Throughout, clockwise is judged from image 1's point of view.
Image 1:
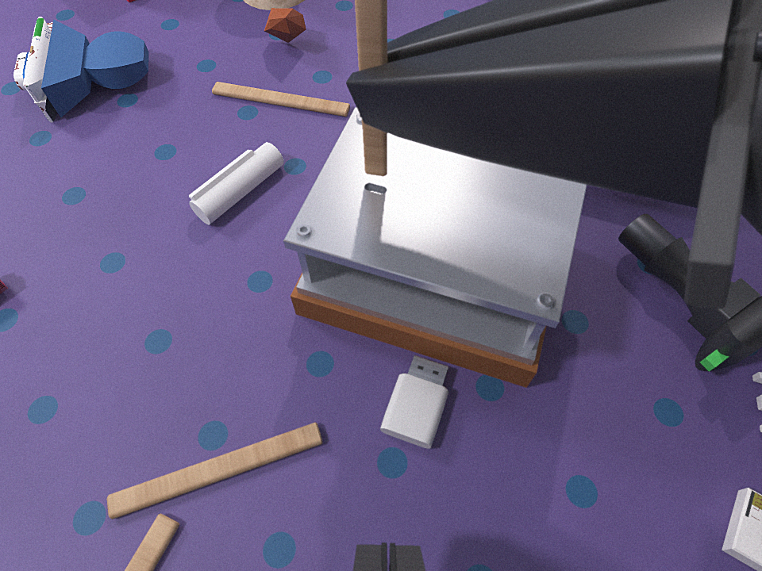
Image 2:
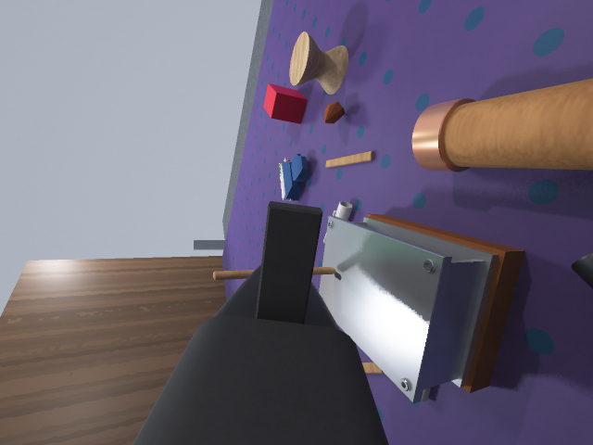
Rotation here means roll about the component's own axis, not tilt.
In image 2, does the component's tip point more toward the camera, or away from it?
Away
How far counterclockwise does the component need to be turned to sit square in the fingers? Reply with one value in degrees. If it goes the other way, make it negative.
-12.1
